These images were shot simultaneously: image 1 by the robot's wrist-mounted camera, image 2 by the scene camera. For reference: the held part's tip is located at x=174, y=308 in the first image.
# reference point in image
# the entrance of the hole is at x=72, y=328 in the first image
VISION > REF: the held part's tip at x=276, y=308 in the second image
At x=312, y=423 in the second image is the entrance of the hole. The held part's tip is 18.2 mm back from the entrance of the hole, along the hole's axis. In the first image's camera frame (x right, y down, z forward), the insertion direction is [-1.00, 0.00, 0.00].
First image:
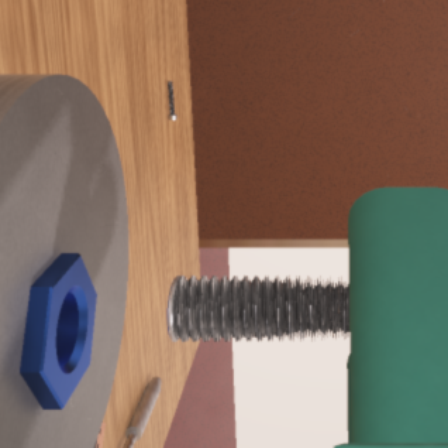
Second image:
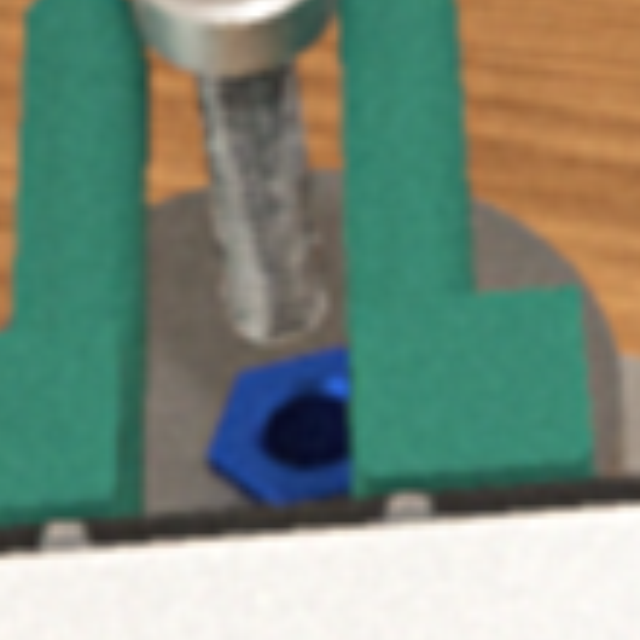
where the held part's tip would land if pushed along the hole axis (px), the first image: x=74, y=308
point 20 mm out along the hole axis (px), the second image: x=298, y=310
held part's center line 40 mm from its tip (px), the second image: x=245, y=66
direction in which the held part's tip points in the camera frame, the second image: [0.03, 0.76, 0.65]

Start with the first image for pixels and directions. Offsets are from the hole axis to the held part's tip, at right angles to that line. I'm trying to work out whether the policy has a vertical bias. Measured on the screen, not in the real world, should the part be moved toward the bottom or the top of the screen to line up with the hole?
Bottom

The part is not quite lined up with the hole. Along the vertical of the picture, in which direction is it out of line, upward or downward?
Upward
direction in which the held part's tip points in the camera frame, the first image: [-1.00, 0.00, 0.00]
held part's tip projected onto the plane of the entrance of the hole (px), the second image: x=290, y=411
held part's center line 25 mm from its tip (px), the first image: x=312, y=308
